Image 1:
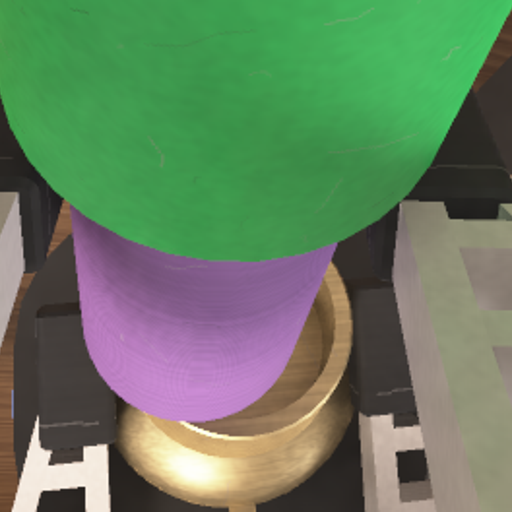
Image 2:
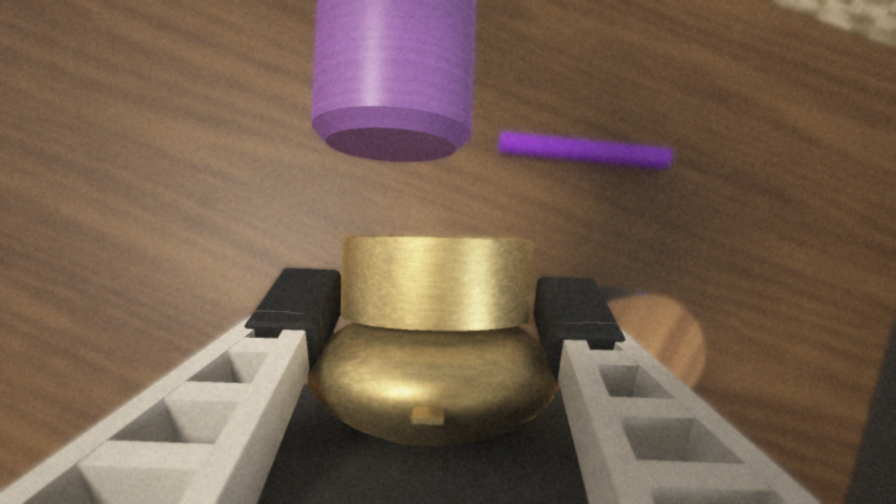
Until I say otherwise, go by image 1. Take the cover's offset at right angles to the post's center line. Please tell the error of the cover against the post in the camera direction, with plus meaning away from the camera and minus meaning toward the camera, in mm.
+5.7 mm
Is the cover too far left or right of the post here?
right
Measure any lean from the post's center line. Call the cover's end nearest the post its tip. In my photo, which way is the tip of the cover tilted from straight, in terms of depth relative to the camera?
Toward the camera
